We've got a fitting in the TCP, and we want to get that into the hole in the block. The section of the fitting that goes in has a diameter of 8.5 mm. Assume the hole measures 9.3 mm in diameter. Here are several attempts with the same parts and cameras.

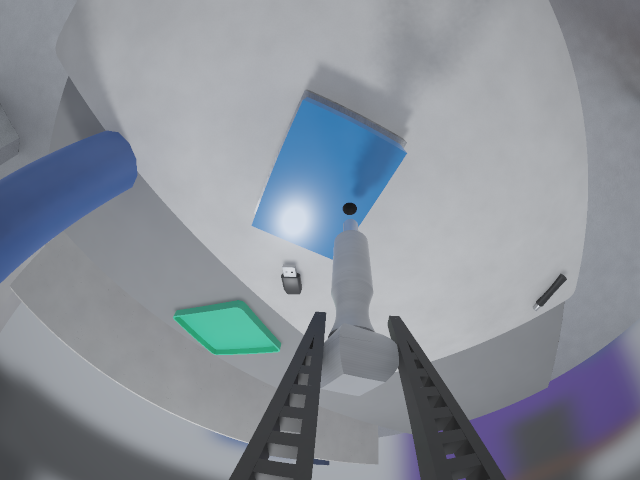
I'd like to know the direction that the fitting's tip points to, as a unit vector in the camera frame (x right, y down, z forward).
[0.08, -0.59, 0.80]

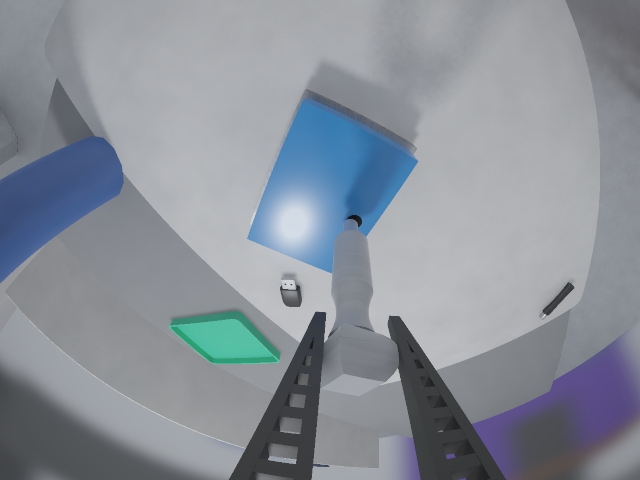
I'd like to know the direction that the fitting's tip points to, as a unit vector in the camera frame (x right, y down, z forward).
[0.08, -0.59, 0.80]
